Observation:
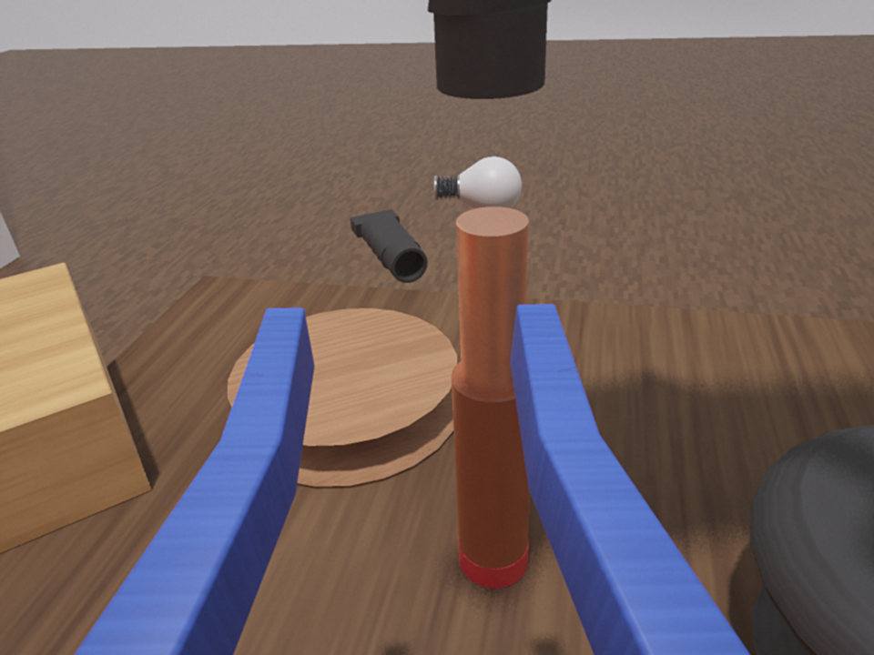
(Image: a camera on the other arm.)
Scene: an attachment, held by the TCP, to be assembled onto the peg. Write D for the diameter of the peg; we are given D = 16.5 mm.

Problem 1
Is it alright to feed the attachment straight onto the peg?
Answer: Yes. It's lined up and straight, so guide it straight on.
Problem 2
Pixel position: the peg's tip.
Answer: (492, 220)
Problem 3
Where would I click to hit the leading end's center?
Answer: (490, 85)
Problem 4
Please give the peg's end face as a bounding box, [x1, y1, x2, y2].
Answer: [456, 206, 528, 236]
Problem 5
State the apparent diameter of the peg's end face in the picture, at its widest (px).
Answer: 72
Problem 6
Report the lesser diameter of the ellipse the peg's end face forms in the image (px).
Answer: 29
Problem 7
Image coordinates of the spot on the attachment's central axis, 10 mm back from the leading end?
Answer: (490, 32)
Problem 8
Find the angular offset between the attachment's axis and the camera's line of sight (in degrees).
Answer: 77
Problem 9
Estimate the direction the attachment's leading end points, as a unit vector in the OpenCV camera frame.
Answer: [0.06, 0.83, 0.55]
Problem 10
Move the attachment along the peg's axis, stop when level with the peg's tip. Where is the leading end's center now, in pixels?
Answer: (491, 221)
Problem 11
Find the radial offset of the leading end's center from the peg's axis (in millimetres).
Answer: 0.4
